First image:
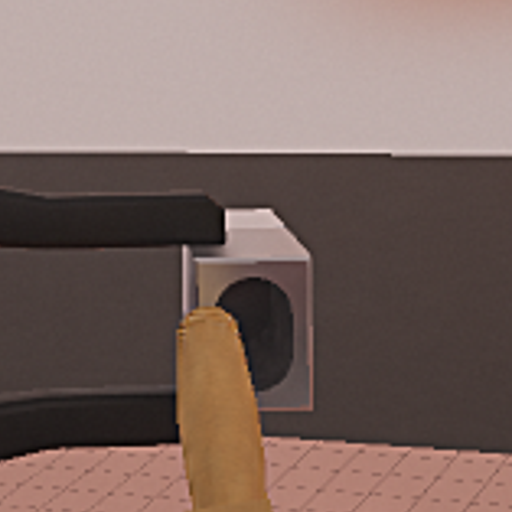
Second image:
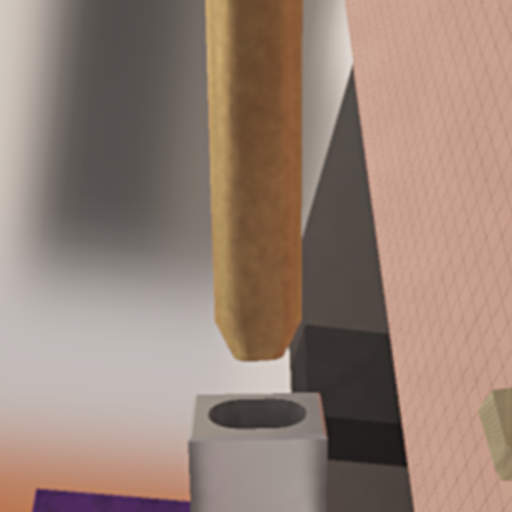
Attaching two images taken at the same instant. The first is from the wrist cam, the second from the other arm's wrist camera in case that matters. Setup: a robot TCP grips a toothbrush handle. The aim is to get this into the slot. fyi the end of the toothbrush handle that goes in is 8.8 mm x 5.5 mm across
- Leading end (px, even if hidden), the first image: (210, 350)
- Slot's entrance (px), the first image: (253, 334)
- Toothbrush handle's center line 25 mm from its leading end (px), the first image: (215, 394)
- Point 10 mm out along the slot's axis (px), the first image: (259, 348)
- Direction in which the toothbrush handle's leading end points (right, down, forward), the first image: [-0.02, 0.04, 1.00]
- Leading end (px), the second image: (258, 355)
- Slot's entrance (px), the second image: (257, 413)
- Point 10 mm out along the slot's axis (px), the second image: (256, 327)
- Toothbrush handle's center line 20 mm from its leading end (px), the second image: (256, 162)
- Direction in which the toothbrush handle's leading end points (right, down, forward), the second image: [0.00, 0.94, 0.33]
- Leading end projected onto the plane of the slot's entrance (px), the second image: (259, 431)
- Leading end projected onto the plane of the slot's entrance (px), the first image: (207, 337)
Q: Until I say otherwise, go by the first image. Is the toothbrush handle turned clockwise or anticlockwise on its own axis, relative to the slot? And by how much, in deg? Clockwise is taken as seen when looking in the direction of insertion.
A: 7 degrees anticlockwise
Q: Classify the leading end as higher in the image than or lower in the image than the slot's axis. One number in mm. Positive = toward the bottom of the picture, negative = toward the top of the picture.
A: 0
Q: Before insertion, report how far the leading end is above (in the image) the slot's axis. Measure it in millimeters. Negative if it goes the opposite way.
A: 0
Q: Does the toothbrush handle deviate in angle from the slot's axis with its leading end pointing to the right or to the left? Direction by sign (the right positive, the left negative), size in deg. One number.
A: 1
